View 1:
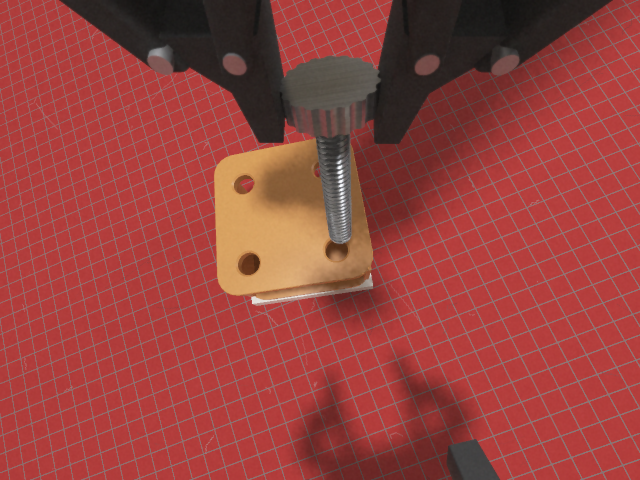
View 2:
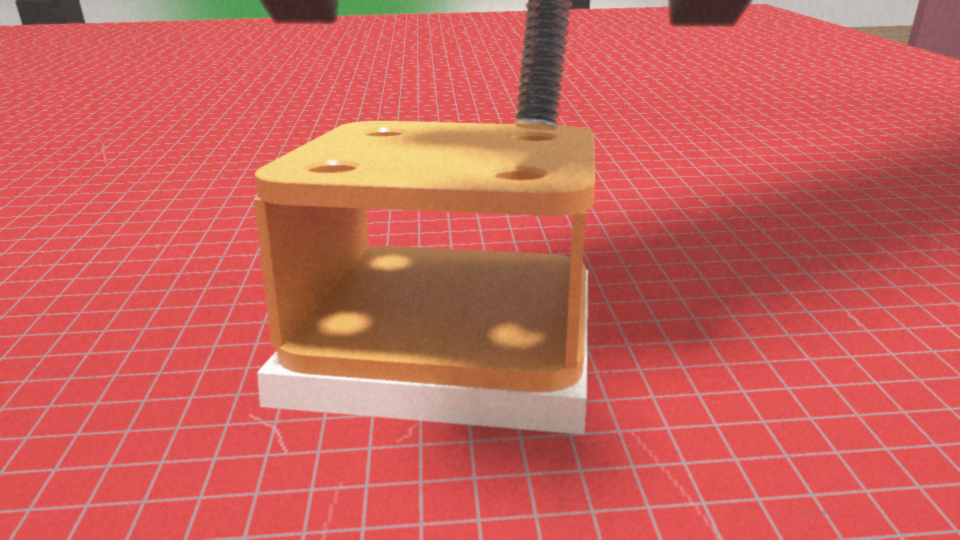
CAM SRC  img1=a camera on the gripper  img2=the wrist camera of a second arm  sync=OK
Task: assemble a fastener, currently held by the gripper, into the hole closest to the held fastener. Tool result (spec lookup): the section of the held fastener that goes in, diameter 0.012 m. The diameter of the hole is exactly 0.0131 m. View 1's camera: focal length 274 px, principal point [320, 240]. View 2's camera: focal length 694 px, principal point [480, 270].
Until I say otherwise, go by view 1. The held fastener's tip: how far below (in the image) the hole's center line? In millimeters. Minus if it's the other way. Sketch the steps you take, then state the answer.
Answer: Tip at [340, 234], hole at [336, 249]
Gap along the axis ≈ 11.2 mm
Pushed straight in, it lands at [341, 240]
Its miss has a component of 8.7 px up in the image
Scale that way ≈ 1.75 px/mm
Offset = 8.7 / 1.75 = 5.0 mm
So: -5.0
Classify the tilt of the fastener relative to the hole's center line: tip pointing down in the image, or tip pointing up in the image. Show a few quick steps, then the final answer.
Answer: Tip at [340, 234]
50 mm back along its center line: [334, 158]
If it were straight, that would be at [332, 194]
The difference has a component of 38.6 px up in the image
At about 2.55 px/mm, that's 38.6 / 2.55 = 15.1 mm
Its rear end leans asin(15.1 / 50) = 18° that way, so its tip points down in the image
So: Down
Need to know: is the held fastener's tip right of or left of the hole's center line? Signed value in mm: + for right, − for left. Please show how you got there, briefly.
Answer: Tip at [340, 234], hole at [336, 249]
Gap along the axis ≈ 11.2 mm
Pushed straight in, it lands at [341, 240]
Its miss has a component of 5.3 px right
Scale that way ≈ 1.8 px/mm
Offset = 5.3 / 1.8 = 2.9 mm
So: 2.9
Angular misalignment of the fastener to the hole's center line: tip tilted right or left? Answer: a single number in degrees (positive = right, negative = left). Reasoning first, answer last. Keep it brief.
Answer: Tip at [340, 234]
50 mm back along its center line: [334, 158]
If it were straight, that would be at [332, 194]
The difference has a component of 2.3 px right
At about 2.82 px/mm, that's 2.3 / 2.82 = 0.8 mm
Its rear end leans asin(0.8 / 50) = 1° that way, so its tip points left
So: -1
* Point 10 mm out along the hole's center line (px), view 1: [334, 244]
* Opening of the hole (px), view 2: [519, 173]
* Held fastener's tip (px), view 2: [535, 127]
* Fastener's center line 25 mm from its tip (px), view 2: [546, 28]
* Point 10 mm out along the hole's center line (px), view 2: [520, 134]
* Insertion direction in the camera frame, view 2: [0.00, 0.93, 0.37]
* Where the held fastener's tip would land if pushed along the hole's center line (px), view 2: [534, 169]
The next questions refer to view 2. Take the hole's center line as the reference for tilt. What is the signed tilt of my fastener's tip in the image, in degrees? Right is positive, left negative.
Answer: -5°
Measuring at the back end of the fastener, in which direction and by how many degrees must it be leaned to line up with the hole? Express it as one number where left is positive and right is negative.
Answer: +5°
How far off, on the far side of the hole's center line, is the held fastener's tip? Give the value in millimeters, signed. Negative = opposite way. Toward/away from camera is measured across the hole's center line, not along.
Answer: 4.2
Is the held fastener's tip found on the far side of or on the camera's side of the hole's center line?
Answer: Far side
